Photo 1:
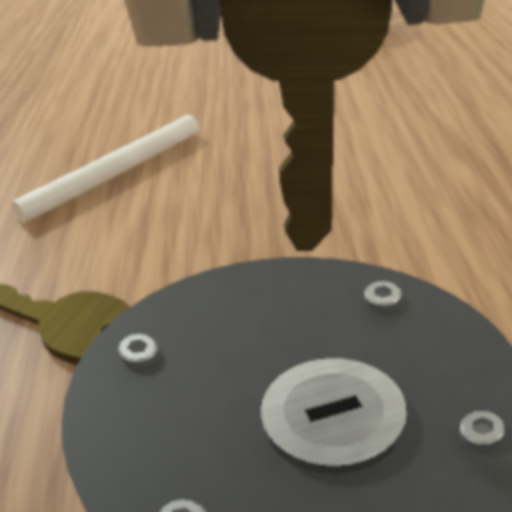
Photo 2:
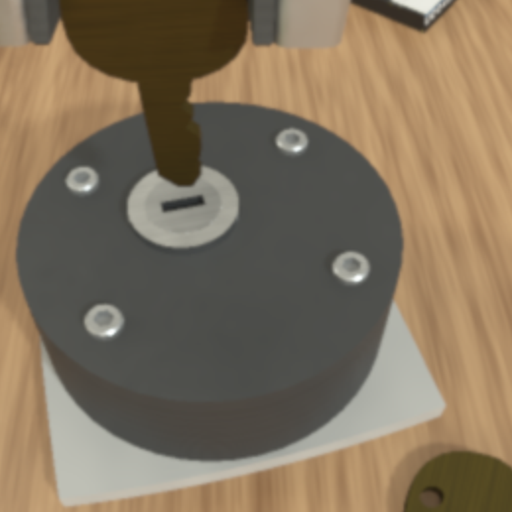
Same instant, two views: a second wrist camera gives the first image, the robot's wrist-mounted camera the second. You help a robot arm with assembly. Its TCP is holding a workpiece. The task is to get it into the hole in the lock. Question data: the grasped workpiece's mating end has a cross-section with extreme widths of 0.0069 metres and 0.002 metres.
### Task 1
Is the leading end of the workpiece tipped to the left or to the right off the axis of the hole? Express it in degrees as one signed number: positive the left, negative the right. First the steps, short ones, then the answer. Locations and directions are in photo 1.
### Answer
Leading end at [304, 247]
30 mm back along its center line: [305, 18]
If it were straight, that would be at [298, 29]
The difference has a component of 6.3 px to the right
At about 8.91 px/mm, that's 6.3 / 8.91 = 0.7 mm
Its top leans asin(0.7 / 30) = 1° that way, so its leading end points to the left
Answer: 1
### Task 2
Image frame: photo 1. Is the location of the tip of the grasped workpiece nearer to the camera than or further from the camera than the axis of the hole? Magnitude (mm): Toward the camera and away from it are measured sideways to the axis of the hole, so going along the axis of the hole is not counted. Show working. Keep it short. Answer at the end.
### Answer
Photo 1: leading end at [304, 247], hole at [333, 408]
Photo 2: leading end at [185, 180], hole at [182, 203]
Let g be the gap along the axis, d the offset away from photo 1's camera, and s the offset to the right in photo 1
s ≈ -3.2 mm
In photo 1 it looks 20.9 mm out along the axis: 0.61 g + 0.79 d + 0.02 s = 20.9
In photo 2 it looks 3.2 mm out along the axis: 0.65 g - 0.74 d + 0.16 s = 3.2
Solving: g = 19.1 mm, d = 11.8 mm
Answer: further, 11.8 mm
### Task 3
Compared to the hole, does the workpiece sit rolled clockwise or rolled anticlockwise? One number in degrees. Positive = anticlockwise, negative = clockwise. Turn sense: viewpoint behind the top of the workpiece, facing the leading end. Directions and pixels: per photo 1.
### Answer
-13
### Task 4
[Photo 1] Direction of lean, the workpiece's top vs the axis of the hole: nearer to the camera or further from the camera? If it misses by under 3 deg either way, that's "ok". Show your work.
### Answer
If it were straight, the workpiece would be seen about 51° from end-on
It's seen about 60° from end-on
Its top leans 60 - 51 = 9° further from the camera, so its leading end points nearer to the camera
Answer: further
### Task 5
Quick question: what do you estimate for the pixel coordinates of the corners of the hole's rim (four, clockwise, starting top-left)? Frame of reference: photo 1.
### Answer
[303, 409], [356, 394], [363, 407], [310, 422]
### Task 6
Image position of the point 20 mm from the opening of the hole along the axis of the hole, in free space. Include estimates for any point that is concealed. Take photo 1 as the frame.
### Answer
[332, 304]
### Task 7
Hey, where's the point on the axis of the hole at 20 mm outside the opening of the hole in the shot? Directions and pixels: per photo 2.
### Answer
[174, 117]
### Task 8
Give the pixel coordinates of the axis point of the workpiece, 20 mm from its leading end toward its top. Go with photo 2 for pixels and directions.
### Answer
[168, 87]
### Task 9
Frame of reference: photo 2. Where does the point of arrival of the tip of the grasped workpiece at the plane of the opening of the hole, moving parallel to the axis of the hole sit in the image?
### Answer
[192, 261]
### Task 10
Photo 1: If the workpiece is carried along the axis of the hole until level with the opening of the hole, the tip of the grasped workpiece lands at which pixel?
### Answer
[307, 346]
